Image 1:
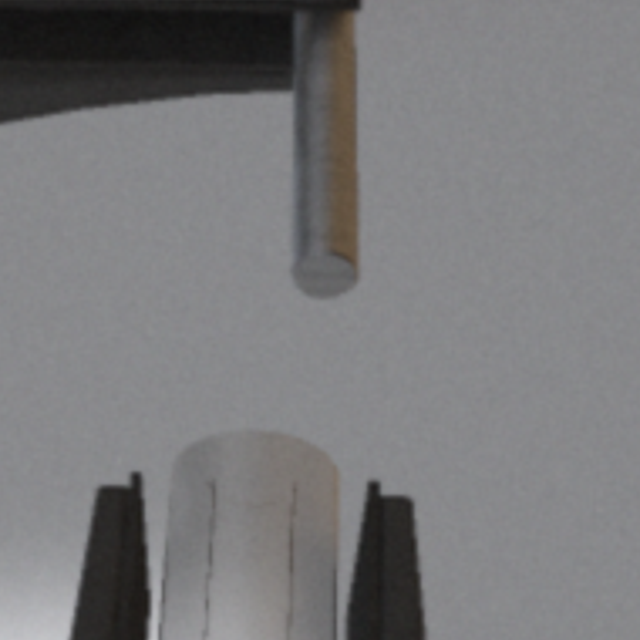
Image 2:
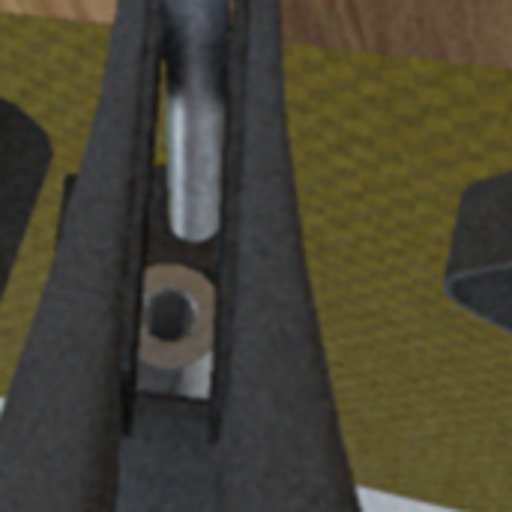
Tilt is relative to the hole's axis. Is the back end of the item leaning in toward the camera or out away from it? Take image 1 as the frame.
away
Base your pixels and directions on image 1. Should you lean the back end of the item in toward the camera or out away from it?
toward
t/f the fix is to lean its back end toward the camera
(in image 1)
true
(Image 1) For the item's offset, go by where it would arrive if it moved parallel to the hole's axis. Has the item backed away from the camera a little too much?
No
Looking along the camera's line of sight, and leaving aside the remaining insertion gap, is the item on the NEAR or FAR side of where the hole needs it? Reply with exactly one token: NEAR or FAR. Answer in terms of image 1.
NEAR
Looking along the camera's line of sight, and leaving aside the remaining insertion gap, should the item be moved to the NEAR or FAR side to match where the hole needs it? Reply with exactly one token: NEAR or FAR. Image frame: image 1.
FAR
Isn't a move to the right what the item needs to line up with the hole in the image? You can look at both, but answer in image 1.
No
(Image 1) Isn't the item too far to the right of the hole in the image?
Yes
